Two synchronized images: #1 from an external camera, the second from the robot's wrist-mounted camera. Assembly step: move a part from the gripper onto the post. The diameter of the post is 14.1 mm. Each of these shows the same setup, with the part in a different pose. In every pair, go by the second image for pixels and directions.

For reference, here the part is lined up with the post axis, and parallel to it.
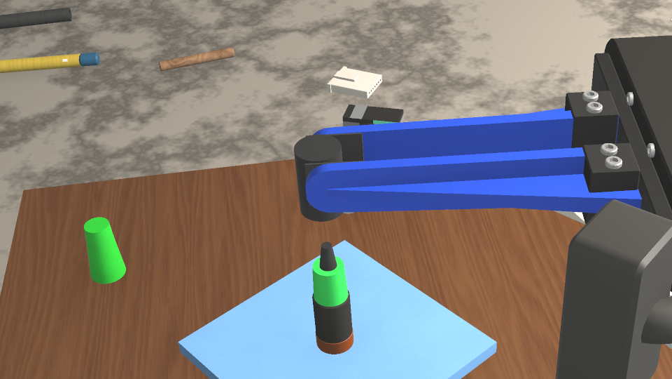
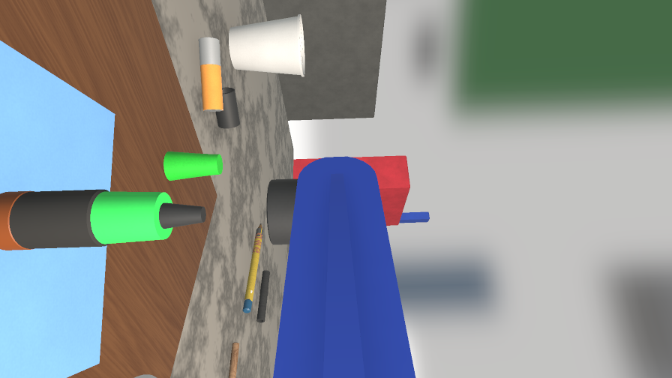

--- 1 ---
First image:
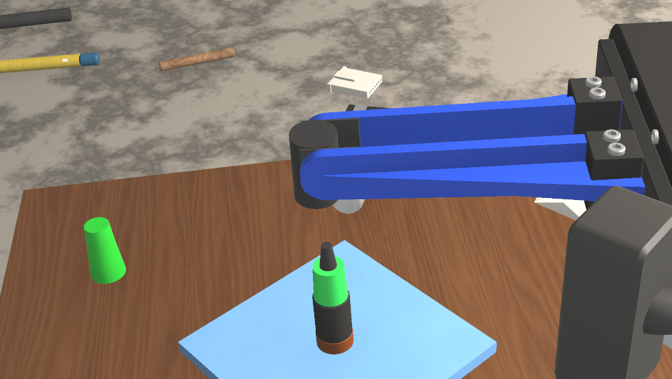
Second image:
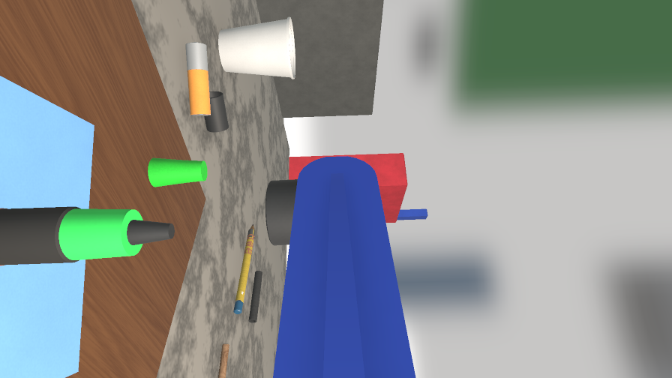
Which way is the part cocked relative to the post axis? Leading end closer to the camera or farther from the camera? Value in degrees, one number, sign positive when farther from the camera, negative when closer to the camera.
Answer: 2

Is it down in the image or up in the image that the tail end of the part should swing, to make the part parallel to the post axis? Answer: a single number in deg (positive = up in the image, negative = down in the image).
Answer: -1

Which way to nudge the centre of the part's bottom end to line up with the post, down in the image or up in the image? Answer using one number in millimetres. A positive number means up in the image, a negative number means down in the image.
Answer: -4.1

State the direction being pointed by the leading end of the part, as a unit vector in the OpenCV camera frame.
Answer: [-1.00, 0.05, 0.04]

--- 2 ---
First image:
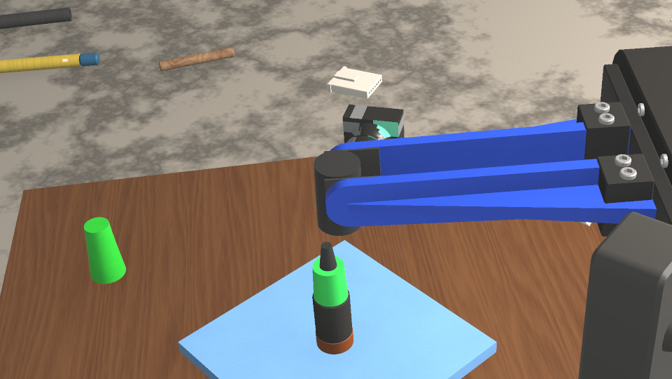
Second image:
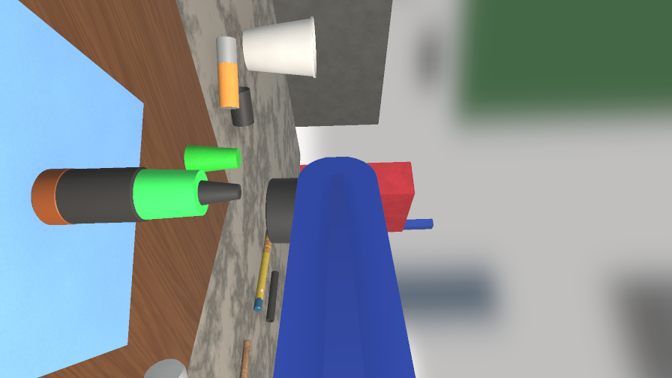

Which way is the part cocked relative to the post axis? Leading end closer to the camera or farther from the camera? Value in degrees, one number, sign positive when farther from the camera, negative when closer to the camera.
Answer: 1

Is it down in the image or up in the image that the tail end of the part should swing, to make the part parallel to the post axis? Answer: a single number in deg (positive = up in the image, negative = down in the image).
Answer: 1

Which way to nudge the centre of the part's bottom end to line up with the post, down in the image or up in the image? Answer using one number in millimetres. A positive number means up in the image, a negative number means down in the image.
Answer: 5.5

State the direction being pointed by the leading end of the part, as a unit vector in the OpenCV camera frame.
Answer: [-1.00, 0.01, 0.03]

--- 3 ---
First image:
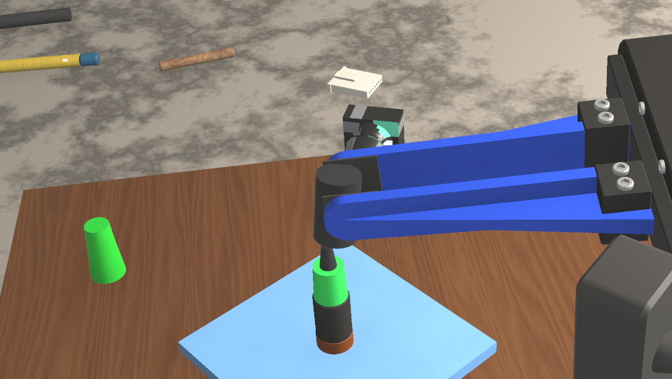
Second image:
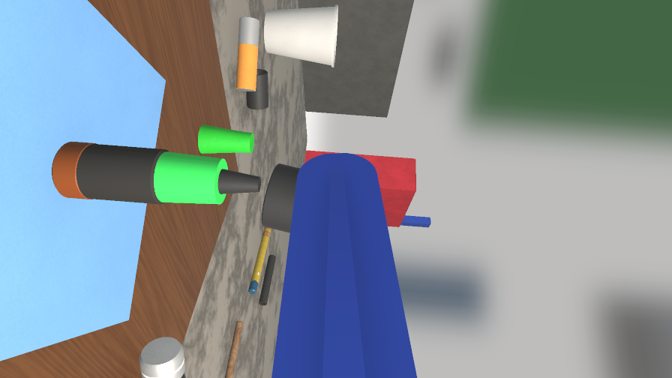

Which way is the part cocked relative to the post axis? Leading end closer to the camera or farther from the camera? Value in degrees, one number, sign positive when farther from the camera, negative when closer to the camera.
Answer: 0

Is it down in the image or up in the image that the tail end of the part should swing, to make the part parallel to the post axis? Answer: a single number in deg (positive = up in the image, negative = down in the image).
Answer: 9

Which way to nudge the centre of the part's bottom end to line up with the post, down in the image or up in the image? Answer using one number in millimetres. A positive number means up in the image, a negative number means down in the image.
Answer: 2.6

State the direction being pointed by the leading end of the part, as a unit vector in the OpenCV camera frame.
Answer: [-0.97, -0.23, 0.02]

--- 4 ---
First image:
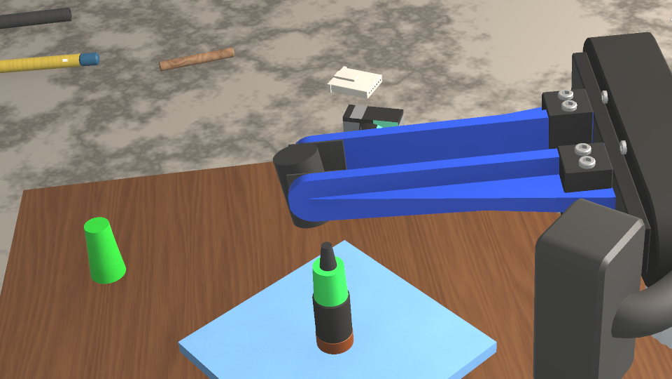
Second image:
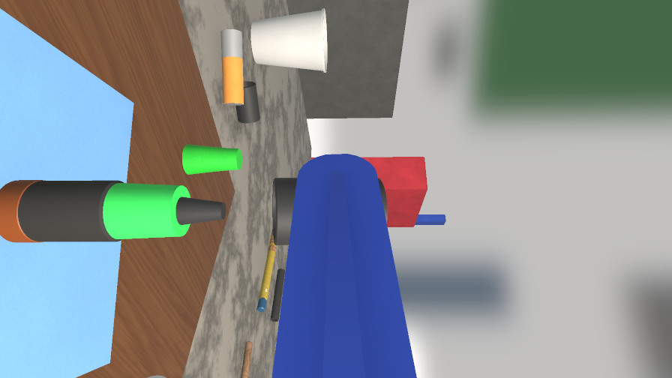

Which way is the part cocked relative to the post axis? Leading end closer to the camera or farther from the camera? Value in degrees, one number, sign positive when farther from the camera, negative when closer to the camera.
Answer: -14

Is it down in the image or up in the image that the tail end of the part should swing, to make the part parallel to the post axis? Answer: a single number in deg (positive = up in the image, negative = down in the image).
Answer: -1

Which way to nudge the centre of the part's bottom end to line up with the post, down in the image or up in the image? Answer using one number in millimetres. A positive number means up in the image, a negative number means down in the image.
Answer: 0.2

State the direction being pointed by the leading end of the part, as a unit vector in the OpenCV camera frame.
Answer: [-0.98, 0.01, -0.21]

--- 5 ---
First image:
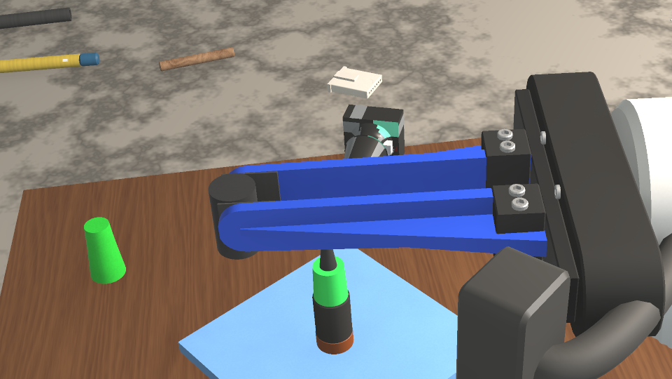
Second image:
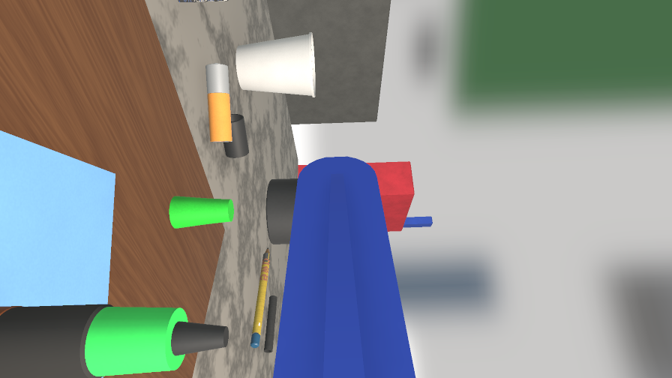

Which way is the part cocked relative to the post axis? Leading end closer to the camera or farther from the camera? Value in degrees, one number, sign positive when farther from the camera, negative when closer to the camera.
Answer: 1

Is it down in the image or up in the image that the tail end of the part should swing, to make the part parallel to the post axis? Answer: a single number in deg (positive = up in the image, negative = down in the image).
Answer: 0

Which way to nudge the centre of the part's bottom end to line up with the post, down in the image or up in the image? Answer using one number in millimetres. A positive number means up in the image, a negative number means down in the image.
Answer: -29.2

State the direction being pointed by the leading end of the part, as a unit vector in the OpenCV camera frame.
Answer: [-1.00, 0.03, 0.02]
